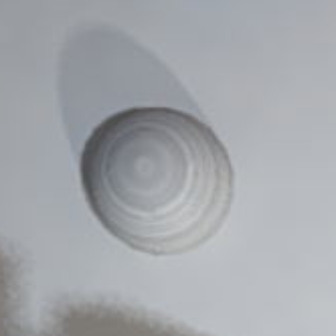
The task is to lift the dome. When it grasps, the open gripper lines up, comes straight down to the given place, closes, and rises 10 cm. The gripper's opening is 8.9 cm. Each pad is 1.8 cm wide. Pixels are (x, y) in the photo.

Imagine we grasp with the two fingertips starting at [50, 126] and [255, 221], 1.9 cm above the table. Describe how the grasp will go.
It slips out of the fingers as they lift.
